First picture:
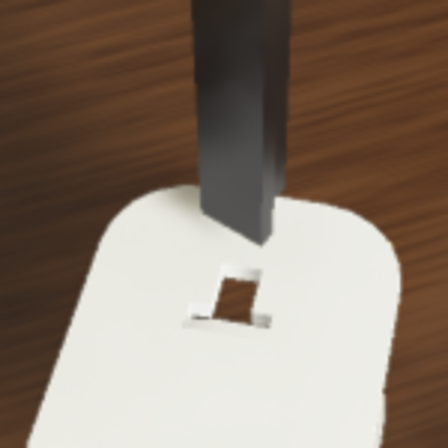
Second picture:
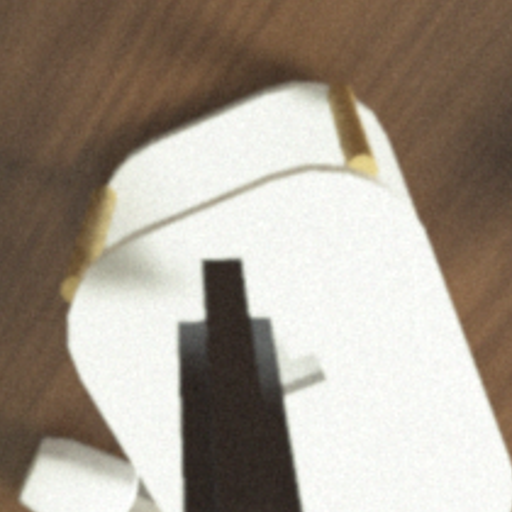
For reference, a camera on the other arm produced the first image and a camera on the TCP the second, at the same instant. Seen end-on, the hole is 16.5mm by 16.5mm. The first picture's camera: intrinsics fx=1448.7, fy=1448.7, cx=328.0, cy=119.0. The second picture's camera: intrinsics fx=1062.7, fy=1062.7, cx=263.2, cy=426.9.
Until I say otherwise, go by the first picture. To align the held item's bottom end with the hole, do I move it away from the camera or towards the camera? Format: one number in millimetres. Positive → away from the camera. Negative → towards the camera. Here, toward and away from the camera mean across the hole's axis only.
-16.0
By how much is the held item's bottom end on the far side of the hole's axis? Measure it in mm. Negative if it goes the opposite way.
16.0
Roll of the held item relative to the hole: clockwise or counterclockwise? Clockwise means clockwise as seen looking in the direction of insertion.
clockwise
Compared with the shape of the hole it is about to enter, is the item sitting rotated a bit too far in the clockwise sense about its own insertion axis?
Yes
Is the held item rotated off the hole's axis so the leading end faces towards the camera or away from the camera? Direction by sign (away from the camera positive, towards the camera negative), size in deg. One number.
6
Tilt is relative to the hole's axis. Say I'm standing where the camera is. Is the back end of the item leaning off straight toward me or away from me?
Toward
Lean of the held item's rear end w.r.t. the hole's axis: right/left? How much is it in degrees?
0°
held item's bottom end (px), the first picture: (251, 205)
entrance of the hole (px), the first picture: (233, 299)
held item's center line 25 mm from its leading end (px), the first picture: (252, 130)
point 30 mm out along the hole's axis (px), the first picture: (231, 202)
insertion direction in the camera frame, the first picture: [-0.04, 0.68, 0.73]
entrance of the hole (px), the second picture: (263, 358)
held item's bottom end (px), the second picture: (223, 299)
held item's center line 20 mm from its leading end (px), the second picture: (230, 373)
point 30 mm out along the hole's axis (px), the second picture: (268, 459)
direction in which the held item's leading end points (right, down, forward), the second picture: [-0.08, -0.59, 0.80]
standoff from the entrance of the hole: 9.3 mm
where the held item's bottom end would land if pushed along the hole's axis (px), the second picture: (223, 274)
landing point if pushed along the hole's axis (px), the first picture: (252, 234)
